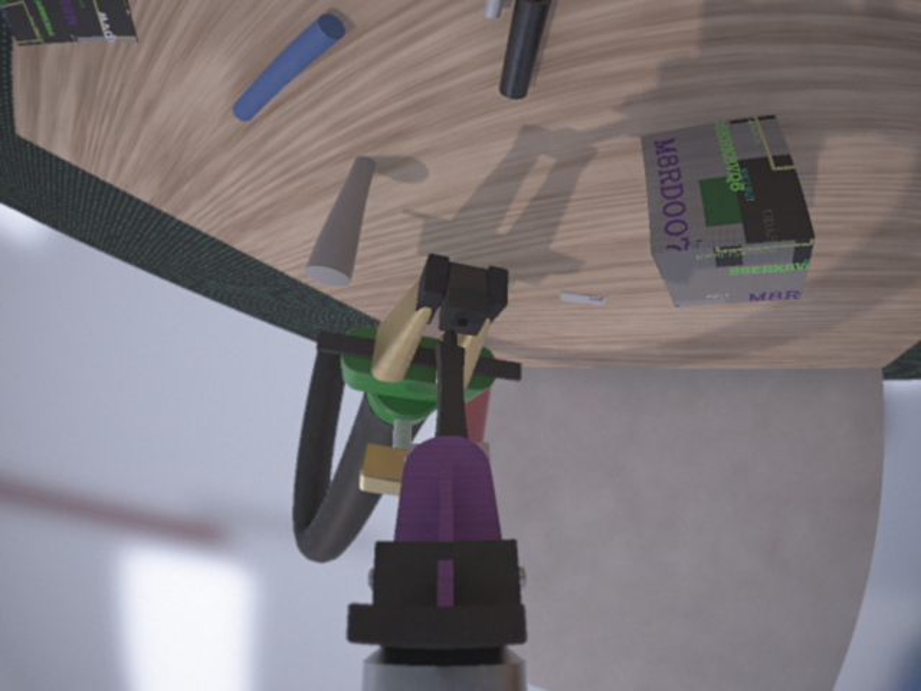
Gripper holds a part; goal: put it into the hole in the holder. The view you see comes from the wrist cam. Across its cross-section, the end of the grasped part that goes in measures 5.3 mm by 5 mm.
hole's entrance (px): [462, 322]
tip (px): [450, 331]
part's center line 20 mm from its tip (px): [450, 373]
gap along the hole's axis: 2.7 mm
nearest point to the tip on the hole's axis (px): [462, 328]
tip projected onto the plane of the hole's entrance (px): [450, 325]
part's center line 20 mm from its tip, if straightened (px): [448, 378]
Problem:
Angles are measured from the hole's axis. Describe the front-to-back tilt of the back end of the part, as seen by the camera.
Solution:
Leaning toward the camera
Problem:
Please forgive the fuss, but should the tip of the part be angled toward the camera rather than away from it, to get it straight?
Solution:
Yes
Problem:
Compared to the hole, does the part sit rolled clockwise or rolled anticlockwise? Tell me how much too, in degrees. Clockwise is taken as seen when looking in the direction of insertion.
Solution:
Hard to tell from this view: probably between 28° clockwise and 13° anticlockwise. A closer look or another angle would help.
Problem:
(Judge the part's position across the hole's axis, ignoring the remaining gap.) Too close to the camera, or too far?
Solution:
Too far.
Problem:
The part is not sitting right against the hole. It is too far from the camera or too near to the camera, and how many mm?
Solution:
Too far from the camera, by 2.4 mm.
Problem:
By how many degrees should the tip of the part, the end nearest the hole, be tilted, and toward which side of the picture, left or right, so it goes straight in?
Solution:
2° to the right
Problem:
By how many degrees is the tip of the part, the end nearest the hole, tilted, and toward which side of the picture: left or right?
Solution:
2° to the left
